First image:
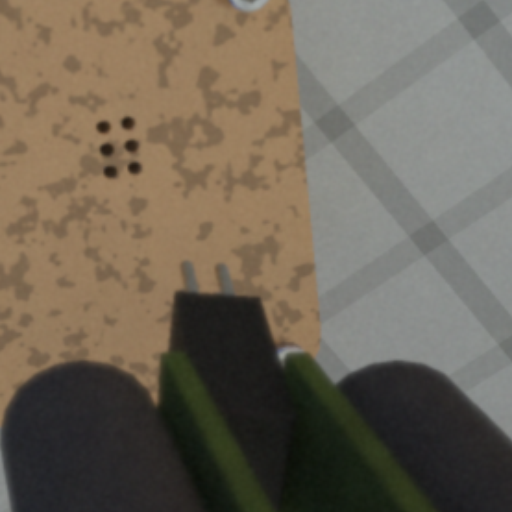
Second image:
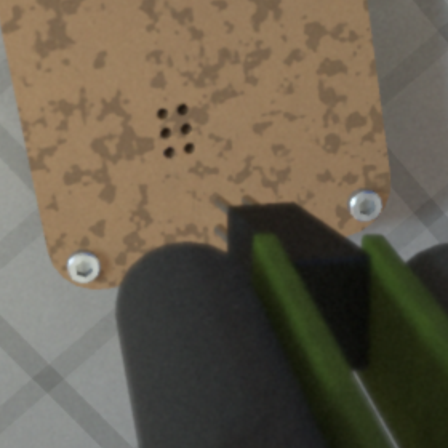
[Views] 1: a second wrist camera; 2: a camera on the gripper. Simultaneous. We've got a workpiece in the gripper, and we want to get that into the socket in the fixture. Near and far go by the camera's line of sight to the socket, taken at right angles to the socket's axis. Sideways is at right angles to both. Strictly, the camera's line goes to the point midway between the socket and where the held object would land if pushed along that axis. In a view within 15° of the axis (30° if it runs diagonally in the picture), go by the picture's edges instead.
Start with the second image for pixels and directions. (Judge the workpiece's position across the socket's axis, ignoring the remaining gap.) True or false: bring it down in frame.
True
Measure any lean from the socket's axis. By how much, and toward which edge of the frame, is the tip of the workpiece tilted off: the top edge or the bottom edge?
5° toward the bottom edge
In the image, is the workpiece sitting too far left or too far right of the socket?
Left
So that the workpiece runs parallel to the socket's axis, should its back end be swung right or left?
Left
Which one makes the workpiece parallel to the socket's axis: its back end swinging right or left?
Left
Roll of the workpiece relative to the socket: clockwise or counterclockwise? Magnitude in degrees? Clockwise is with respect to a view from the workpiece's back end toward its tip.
Clockwise, 11°
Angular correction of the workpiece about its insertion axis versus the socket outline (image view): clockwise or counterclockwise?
counterclockwise
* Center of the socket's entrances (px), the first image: [118, 148]
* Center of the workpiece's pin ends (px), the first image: [200, 295]
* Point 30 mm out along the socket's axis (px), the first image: [157, 242]
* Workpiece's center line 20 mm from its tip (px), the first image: [229, 424]
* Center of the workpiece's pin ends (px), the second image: [232, 228]
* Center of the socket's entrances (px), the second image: [176, 131]
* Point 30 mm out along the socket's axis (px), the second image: [229, 202]
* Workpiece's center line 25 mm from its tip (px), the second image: [332, 316]
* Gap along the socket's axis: 40 mm
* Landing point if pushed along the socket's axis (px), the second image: [161, 126]
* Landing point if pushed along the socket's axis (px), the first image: [137, 155]
